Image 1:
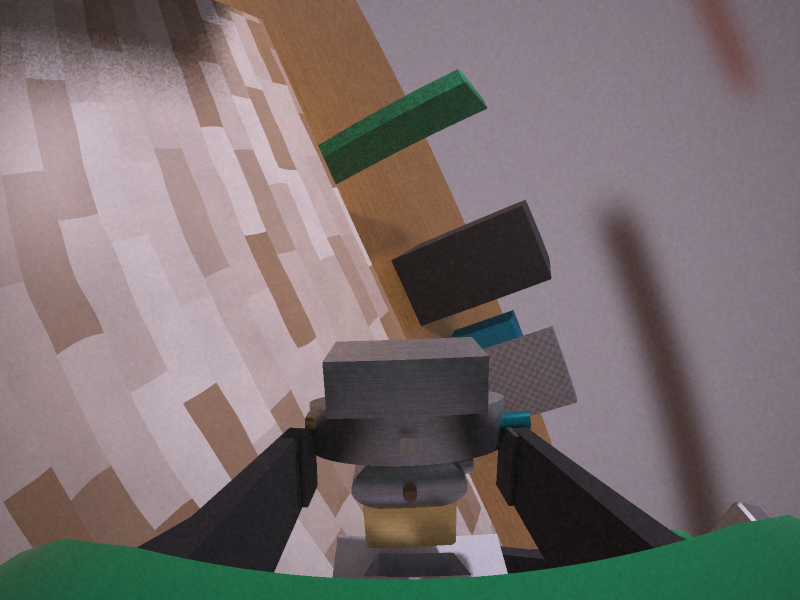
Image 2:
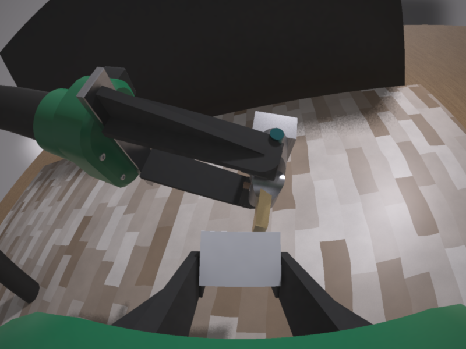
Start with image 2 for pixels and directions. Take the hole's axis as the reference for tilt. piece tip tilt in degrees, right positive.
-9
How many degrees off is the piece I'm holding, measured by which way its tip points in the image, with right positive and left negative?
-9°
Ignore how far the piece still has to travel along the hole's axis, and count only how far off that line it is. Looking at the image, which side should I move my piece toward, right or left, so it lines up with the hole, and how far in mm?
Left, 7 mm
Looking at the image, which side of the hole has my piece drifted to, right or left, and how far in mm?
Right, 7 mm
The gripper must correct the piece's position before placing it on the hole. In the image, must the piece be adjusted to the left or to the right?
To the left
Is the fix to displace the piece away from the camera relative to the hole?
No
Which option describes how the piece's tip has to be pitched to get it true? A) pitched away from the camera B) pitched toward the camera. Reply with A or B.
A
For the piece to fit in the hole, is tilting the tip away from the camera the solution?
Yes
